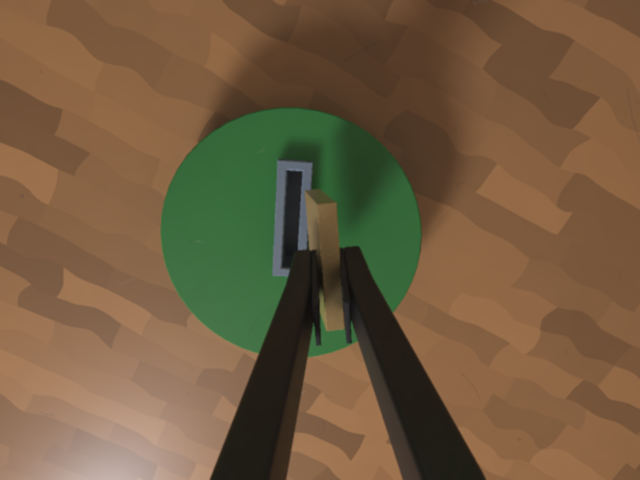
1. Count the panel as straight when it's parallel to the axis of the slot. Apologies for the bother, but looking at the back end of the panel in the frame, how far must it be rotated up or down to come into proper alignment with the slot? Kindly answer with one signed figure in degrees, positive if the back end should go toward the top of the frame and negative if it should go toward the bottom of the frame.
-4°

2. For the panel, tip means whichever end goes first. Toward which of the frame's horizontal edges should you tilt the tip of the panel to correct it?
Toward the top edge

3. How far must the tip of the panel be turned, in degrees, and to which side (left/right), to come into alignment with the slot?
7 degrees, right

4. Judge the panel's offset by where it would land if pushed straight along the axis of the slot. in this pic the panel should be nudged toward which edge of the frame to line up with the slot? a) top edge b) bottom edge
a

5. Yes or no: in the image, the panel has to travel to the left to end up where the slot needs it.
Yes

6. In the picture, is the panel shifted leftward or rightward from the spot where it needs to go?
It's shifted rightward.

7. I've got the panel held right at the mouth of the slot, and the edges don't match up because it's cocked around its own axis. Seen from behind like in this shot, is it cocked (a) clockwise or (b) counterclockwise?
b
